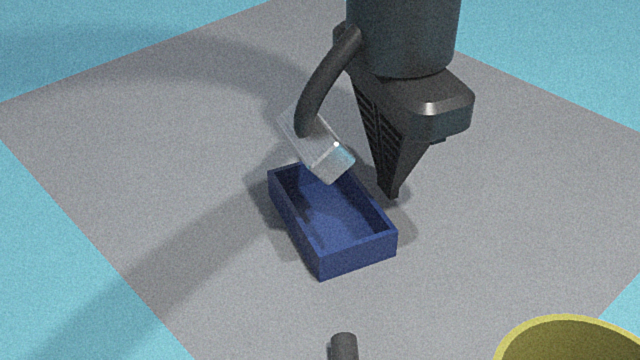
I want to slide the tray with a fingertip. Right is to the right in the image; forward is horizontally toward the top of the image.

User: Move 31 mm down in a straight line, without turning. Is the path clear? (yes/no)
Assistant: no
